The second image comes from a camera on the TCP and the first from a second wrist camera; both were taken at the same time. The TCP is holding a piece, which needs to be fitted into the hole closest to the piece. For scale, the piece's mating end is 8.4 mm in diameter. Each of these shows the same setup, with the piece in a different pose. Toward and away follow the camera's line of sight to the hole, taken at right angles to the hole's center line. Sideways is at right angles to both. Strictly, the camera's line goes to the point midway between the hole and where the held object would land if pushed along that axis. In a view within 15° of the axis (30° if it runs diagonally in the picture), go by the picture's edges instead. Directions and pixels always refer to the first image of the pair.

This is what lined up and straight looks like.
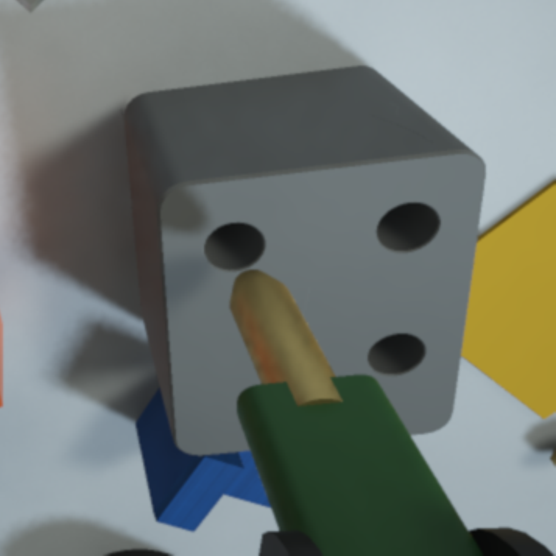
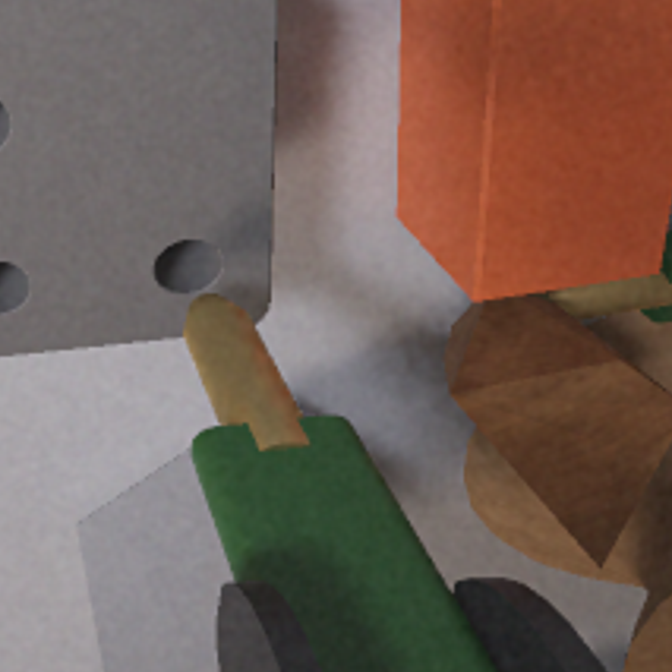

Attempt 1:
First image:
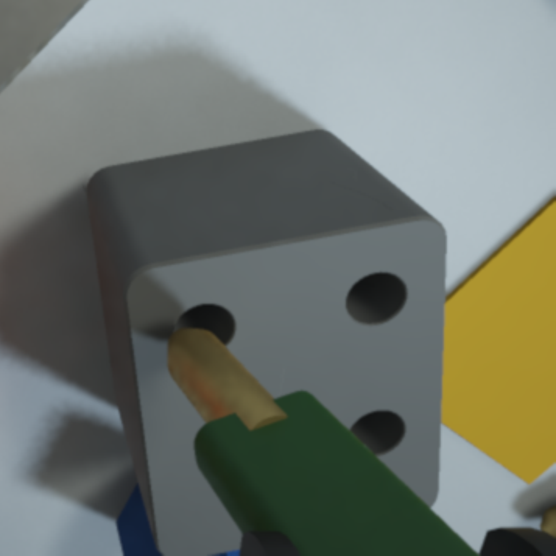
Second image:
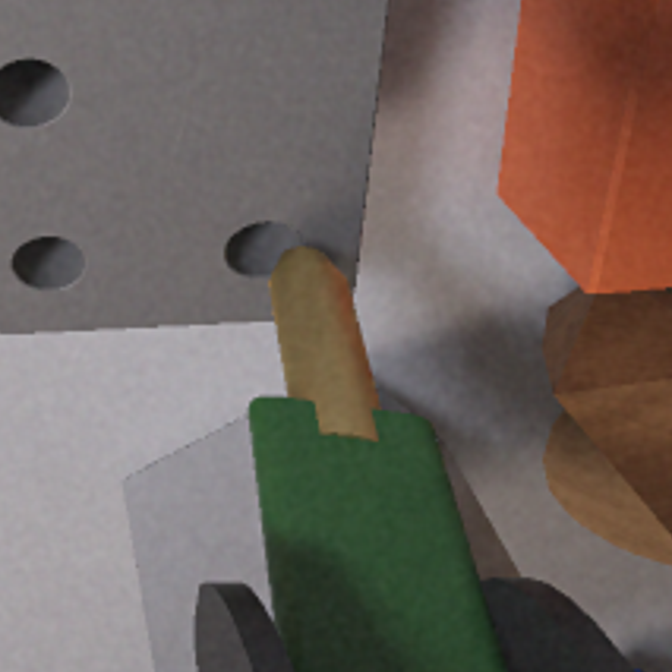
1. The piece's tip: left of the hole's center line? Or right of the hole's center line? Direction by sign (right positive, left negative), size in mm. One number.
-4
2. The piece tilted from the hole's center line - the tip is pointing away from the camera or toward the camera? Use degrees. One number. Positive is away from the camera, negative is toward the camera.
7
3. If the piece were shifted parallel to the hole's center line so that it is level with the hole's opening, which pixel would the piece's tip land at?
[179, 335]
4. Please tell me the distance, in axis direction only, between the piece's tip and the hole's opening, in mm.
2

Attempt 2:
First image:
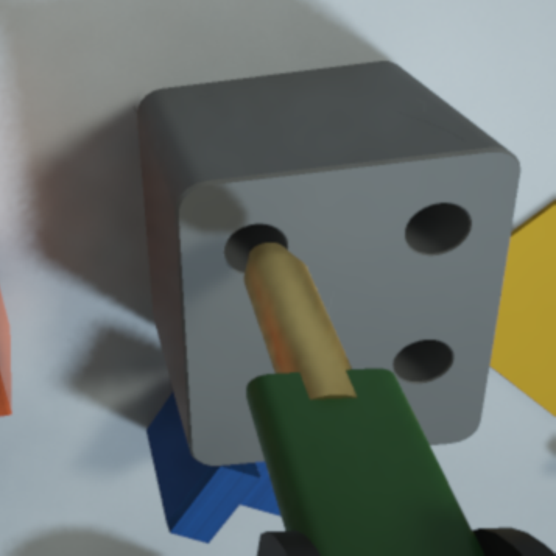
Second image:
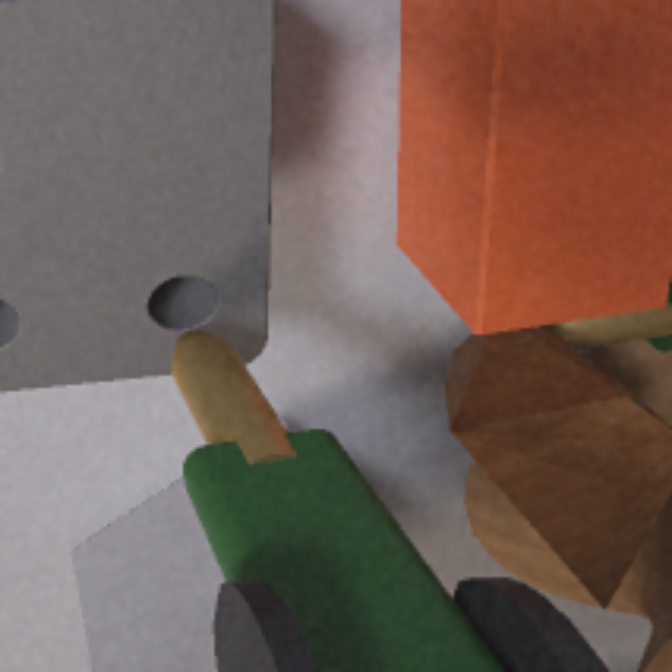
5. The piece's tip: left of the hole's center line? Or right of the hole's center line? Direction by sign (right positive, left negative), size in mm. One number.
1
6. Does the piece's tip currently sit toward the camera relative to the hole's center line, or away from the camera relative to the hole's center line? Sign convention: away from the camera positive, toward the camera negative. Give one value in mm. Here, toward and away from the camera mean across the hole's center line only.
-3
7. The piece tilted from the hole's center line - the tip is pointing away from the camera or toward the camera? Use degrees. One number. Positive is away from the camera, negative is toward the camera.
-8
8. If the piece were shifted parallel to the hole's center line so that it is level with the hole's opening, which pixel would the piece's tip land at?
[256, 233]
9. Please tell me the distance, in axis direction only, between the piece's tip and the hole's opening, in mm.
4
